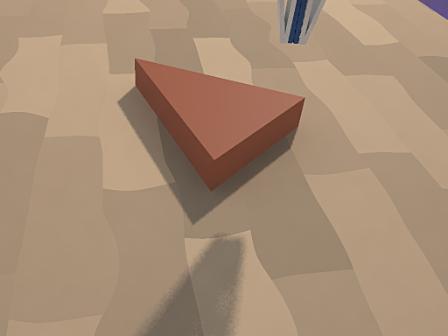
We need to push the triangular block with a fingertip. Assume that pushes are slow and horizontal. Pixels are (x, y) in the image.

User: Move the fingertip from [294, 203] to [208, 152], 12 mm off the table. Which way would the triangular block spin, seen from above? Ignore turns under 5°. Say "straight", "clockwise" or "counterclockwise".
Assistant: clockwise
